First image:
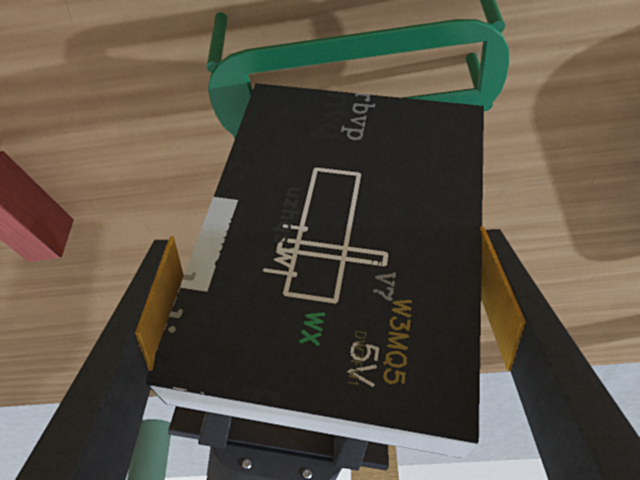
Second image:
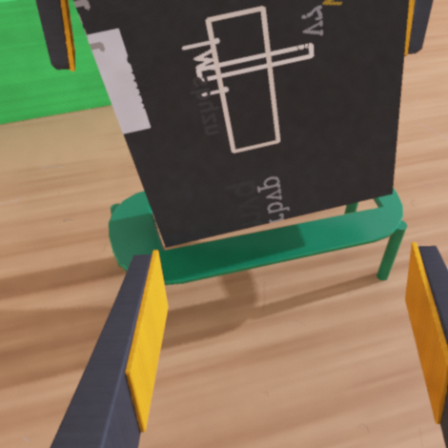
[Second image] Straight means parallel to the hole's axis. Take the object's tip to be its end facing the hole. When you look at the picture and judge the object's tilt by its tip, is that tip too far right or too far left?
The tip is too far right.
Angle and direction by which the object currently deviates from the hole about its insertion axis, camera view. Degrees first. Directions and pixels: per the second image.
7° clockwise
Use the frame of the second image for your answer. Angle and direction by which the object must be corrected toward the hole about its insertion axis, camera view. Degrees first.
7° counterclockwise
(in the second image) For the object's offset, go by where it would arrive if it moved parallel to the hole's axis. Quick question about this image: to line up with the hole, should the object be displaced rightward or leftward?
It should be displaced leftward.
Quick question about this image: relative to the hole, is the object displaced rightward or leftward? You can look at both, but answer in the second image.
It's displaced rightward.
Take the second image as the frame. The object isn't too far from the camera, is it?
No, it isn't.
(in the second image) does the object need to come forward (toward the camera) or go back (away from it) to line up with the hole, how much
back, 6 mm
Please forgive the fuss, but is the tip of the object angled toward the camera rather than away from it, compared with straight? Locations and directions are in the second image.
No
